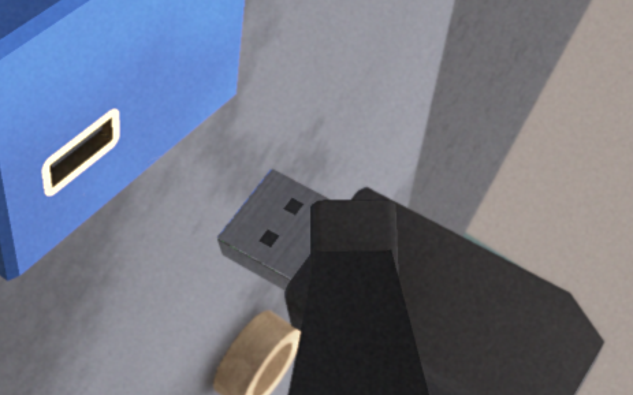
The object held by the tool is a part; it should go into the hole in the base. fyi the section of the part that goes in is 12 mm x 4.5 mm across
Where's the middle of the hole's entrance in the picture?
(82, 152)
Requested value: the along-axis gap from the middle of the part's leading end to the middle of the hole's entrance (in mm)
26.0
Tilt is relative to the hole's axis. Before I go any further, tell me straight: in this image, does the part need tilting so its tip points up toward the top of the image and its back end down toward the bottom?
Yes
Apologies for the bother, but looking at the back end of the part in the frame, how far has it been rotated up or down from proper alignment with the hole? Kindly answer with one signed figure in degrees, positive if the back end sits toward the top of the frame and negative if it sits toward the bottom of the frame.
+3°
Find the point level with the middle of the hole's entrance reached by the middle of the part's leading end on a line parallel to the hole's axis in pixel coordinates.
(88, 109)
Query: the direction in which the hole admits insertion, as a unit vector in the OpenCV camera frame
[-0.82, -0.53, 0.21]
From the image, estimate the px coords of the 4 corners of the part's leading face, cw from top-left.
(271, 166), (275, 186), (221, 255), (215, 237)
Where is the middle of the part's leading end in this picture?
(246, 211)
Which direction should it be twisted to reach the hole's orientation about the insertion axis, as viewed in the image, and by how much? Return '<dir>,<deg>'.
clockwise,14
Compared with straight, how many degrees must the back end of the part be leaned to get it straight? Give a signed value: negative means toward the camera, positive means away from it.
+4°
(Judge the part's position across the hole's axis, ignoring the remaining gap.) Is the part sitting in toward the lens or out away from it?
in
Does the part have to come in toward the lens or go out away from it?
out
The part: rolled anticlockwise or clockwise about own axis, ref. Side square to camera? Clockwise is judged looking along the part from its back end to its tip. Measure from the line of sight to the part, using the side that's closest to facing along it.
Clockwise
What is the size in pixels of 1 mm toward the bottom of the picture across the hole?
7.3
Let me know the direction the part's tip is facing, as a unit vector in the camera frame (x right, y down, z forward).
[-0.84, -0.47, 0.28]
